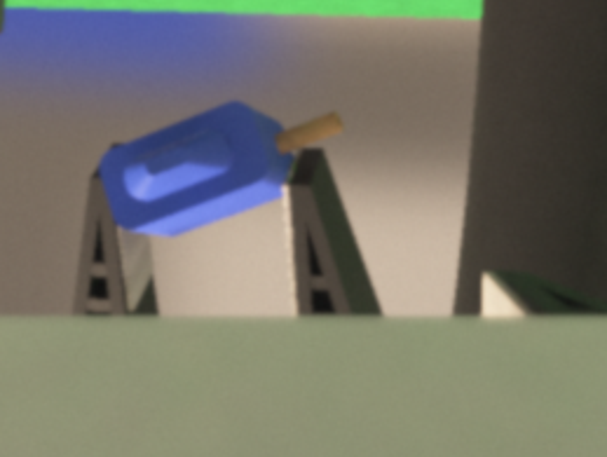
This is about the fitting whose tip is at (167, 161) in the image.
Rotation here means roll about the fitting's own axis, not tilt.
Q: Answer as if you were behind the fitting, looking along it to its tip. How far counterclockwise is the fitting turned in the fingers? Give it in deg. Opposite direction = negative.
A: -22

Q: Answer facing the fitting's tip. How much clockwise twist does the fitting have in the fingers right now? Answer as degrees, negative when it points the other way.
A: -22

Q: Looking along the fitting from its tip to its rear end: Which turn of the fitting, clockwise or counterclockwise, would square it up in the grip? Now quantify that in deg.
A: clockwise, 22 deg
